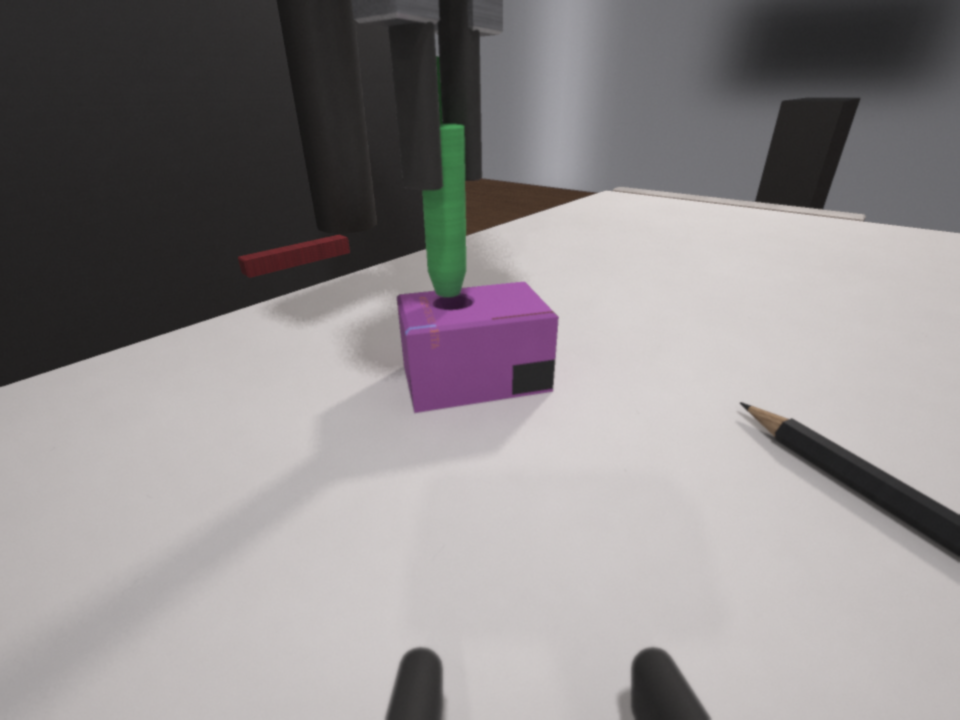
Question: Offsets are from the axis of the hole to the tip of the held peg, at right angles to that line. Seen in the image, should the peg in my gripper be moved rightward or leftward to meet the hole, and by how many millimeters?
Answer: Rightward, 1.7 mm
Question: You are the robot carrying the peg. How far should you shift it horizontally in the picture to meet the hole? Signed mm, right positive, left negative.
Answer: +1.7 mm
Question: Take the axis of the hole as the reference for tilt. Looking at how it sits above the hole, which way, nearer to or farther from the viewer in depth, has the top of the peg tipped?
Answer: Toward the viewer
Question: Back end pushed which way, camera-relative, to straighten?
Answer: Away from the camera.
